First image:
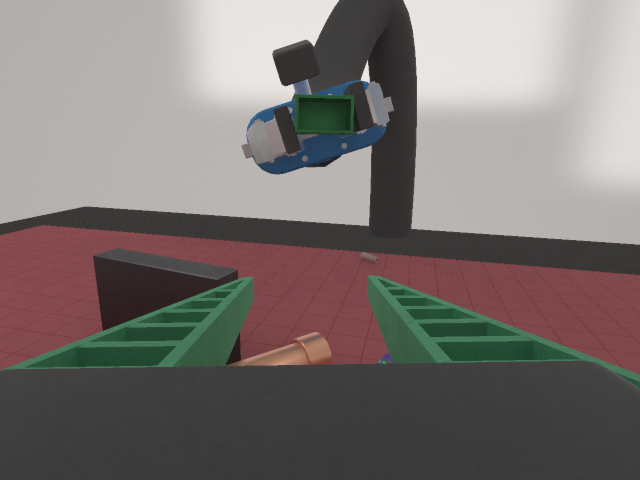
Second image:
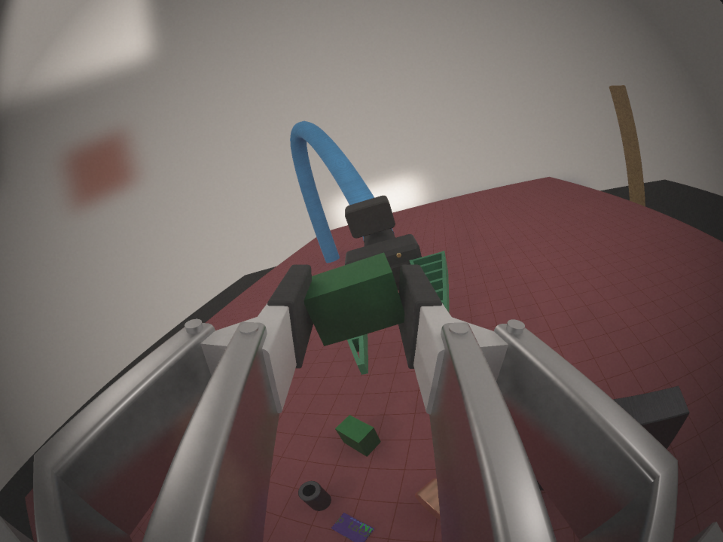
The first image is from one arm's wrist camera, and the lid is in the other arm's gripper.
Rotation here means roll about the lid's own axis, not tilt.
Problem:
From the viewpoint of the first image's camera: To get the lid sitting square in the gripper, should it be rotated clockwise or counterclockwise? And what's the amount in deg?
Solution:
18° counterclockwise
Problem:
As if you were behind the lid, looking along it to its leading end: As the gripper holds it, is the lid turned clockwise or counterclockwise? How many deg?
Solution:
18° counterclockwise
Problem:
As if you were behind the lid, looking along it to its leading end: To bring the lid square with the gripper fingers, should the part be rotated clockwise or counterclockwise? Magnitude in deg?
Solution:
18° clockwise
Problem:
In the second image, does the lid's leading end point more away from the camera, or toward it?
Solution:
Away
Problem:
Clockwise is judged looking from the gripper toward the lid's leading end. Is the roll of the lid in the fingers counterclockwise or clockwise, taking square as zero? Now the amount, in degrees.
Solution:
18° counterclockwise
